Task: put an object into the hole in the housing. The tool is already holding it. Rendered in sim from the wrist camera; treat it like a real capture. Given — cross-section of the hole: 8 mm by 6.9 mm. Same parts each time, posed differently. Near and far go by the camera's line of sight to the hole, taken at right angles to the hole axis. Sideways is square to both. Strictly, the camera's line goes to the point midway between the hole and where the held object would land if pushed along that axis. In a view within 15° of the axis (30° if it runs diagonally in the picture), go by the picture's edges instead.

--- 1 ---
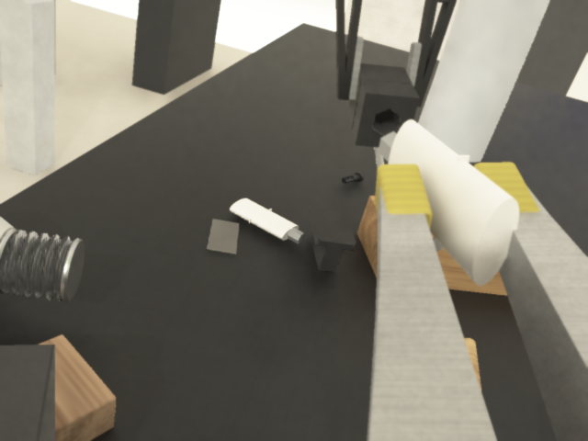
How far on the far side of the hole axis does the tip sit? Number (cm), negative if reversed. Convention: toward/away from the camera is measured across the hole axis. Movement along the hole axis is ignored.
0.1
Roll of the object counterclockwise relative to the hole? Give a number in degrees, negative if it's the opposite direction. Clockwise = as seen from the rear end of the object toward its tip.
-1
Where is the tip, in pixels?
(390, 144)
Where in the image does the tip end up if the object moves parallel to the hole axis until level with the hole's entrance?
(384, 127)
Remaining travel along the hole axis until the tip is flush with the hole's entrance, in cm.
1.0 cm

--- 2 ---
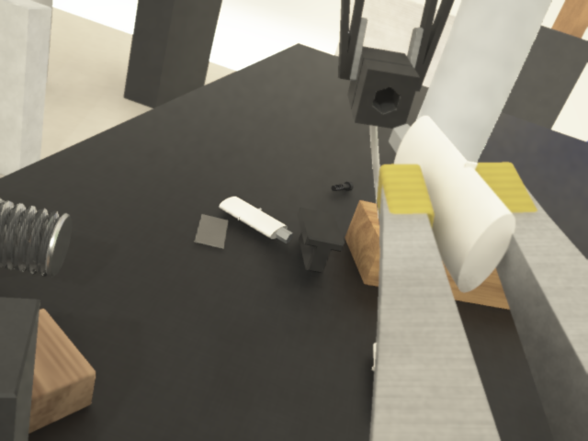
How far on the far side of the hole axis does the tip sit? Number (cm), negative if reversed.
0.5
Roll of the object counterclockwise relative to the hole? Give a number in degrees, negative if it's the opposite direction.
-5
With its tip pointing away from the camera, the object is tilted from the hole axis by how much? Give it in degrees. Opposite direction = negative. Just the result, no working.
-6
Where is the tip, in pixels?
(401, 136)
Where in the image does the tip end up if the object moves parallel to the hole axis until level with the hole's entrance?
(392, 114)
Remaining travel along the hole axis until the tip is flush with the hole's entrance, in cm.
1.5 cm

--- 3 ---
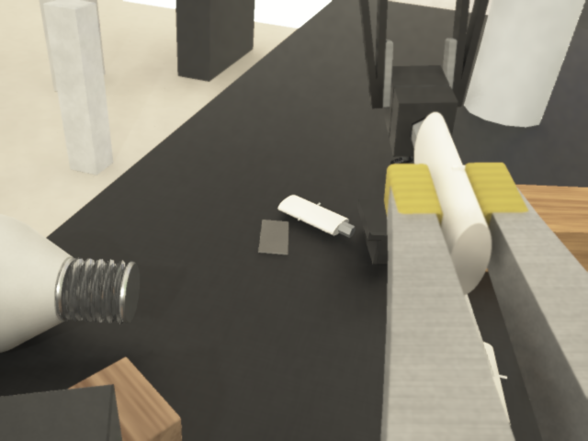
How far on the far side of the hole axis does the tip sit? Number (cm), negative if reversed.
0.0
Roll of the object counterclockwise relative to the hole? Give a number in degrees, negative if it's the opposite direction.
0
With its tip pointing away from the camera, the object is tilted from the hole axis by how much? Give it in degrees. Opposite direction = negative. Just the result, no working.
0
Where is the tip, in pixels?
(424, 131)
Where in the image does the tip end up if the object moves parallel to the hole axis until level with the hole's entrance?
(424, 130)
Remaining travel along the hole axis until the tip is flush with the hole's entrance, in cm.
0.0 cm

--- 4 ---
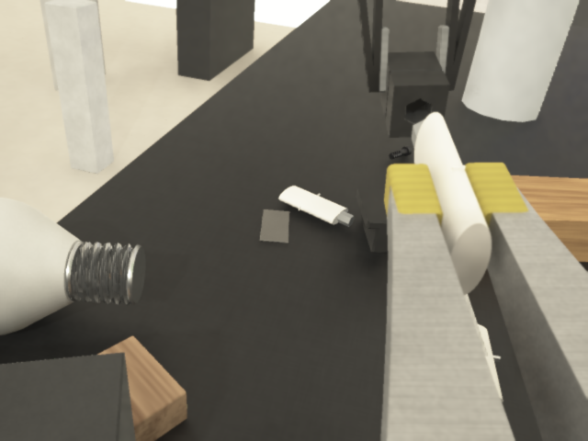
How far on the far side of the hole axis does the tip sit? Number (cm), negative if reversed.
0.0
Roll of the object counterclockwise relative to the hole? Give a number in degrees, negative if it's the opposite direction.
0
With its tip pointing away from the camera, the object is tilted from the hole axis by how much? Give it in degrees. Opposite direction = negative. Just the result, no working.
0
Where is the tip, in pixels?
(424, 130)
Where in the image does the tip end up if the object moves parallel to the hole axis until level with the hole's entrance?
(418, 112)
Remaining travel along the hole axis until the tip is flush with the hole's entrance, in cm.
1.0 cm

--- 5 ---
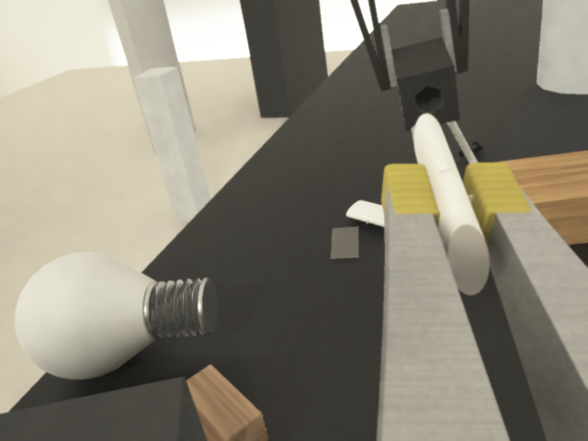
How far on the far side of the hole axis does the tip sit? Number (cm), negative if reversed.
0.3
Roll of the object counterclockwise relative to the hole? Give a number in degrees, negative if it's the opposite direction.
1
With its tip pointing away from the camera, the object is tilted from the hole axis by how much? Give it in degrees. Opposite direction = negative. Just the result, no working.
-3
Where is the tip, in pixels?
(424, 131)
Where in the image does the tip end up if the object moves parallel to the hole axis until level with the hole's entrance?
(420, 114)
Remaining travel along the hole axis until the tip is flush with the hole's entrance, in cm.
1.0 cm

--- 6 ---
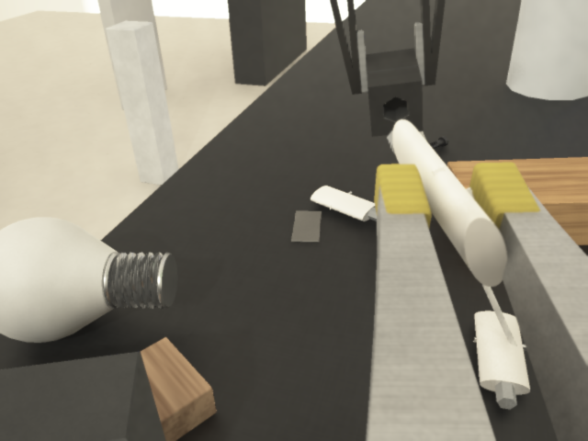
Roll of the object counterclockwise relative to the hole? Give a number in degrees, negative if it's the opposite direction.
15
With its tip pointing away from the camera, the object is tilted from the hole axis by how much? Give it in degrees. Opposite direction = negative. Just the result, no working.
1
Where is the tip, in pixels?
(400, 137)
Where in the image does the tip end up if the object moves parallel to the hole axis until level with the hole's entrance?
(396, 110)
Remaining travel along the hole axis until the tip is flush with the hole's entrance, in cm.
1.5 cm

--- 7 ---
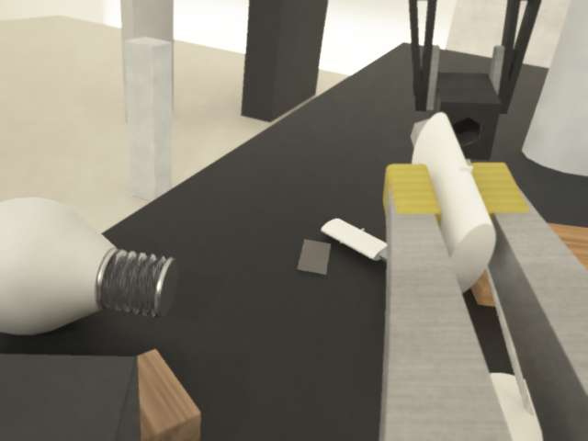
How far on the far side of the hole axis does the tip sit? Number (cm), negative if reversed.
-0.4
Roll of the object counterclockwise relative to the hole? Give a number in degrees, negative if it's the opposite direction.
-9
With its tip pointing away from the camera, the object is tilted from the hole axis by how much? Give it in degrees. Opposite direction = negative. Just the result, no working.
-7
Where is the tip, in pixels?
(424, 131)
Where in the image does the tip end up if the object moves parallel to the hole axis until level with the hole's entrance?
(424, 129)
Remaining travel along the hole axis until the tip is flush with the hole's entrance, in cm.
0.1 cm
